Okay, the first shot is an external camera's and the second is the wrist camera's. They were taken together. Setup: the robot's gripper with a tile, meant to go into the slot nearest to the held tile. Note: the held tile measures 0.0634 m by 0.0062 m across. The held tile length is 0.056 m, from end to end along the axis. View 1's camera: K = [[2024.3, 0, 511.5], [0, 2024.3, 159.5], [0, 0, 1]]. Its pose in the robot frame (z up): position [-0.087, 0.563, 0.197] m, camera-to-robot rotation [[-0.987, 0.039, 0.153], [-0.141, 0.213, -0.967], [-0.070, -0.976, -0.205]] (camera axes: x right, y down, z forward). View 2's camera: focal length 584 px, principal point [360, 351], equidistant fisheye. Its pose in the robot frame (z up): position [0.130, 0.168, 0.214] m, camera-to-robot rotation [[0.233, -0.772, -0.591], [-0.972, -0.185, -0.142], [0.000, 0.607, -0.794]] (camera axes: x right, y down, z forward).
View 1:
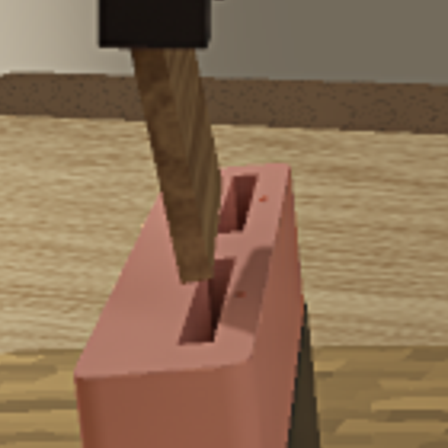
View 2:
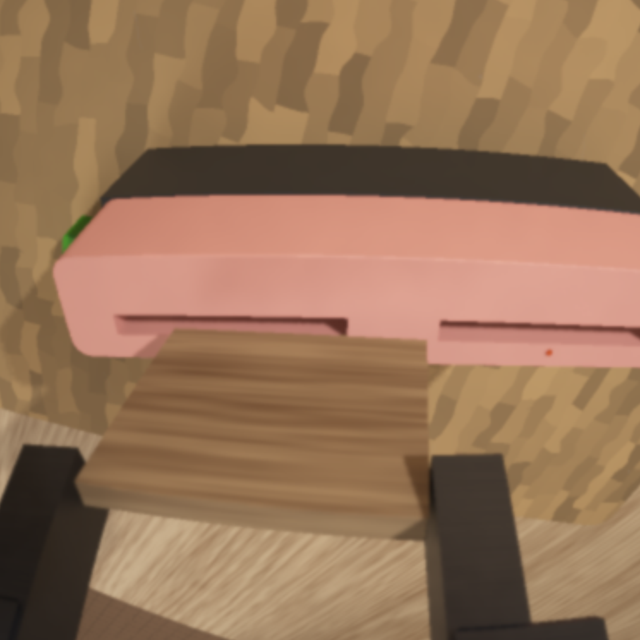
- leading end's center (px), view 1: [203, 230]
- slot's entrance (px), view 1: [208, 298]
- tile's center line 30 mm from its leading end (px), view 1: [174, 95]
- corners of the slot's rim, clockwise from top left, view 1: [205, 260], [236, 257], [213, 342], [176, 345]
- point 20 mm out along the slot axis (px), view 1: [198, 201]
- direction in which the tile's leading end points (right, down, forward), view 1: [0.15, 0.94, 0.30]
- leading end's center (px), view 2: [296, 343]
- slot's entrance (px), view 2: [226, 326]
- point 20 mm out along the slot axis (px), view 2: [211, 374]
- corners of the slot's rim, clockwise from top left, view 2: [112, 314], [348, 317], [347, 339], [117, 334]
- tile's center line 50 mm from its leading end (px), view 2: [248, 489]
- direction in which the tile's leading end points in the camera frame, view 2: [0.09, -0.53, 0.84]
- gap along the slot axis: 9.4 mm
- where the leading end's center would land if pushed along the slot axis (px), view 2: [300, 322]
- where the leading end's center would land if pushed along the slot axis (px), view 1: [208, 273]
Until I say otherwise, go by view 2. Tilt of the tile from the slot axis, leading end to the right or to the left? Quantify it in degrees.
right, 6°
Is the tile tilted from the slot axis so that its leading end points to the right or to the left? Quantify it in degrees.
right, 6°
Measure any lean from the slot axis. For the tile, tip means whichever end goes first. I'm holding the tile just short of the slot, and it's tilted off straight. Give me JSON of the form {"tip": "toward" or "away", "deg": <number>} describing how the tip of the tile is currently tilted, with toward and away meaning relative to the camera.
{"tip": "away", "deg": 4}
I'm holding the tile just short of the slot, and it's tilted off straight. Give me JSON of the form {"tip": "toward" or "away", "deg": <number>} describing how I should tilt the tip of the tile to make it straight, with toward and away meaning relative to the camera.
{"tip": "toward", "deg": 4}
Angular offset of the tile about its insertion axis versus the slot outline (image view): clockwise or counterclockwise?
counterclockwise
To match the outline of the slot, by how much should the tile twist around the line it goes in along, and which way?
Clockwise, 2°.
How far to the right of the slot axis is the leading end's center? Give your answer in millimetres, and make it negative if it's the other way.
18.5
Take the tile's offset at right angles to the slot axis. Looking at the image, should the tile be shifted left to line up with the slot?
Yes
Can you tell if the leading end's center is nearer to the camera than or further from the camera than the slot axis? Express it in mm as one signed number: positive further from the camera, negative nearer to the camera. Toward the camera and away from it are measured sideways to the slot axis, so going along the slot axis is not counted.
-6.8
